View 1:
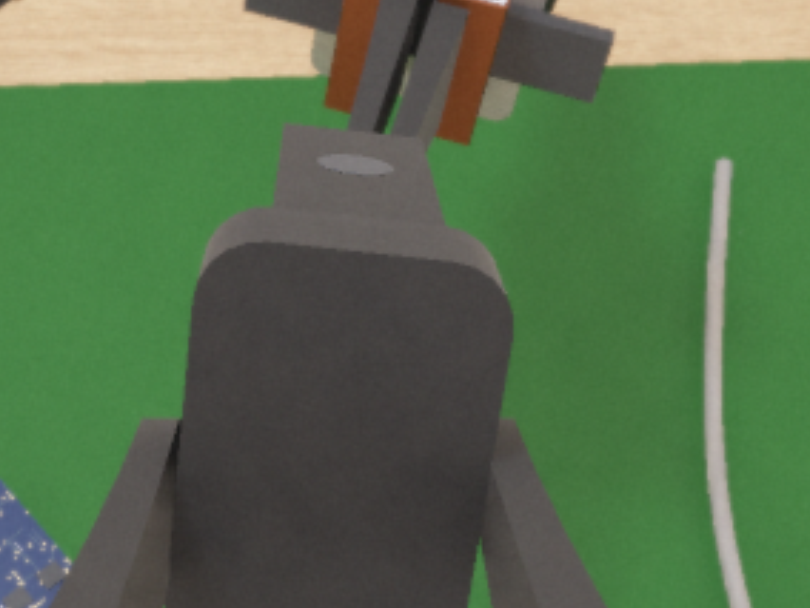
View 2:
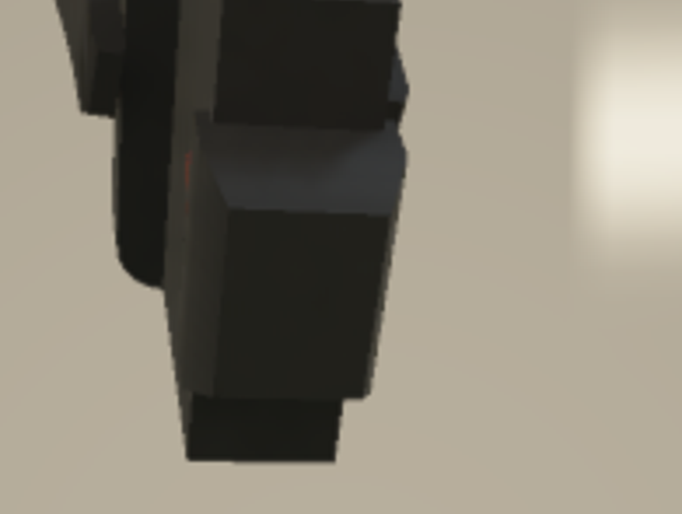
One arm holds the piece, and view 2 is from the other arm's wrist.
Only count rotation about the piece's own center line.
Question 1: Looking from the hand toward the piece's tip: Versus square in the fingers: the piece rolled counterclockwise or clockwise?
clockwise
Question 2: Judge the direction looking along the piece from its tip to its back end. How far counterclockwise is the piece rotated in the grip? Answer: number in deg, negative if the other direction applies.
+6.6
